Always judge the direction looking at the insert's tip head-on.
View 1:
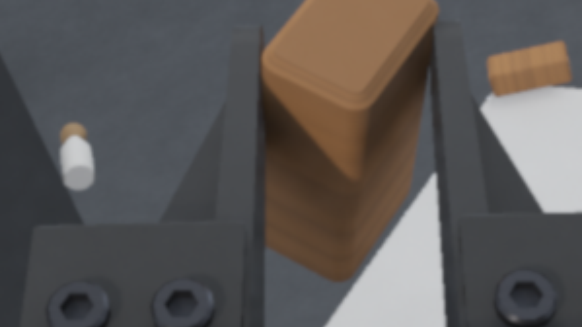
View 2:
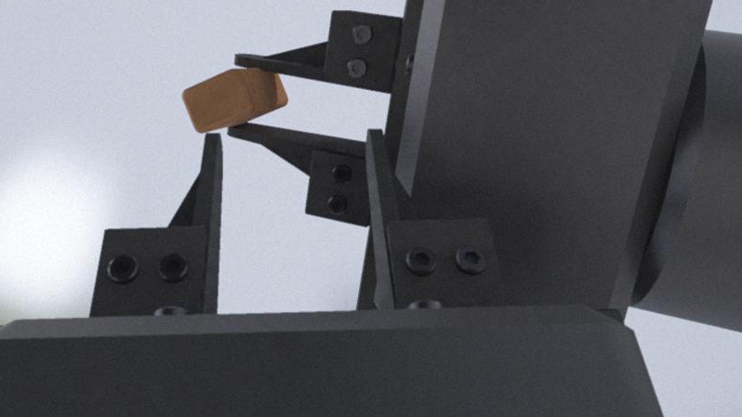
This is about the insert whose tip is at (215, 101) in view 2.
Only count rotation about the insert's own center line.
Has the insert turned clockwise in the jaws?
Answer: No

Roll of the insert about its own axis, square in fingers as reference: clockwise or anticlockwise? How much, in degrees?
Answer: 31° anticlockwise
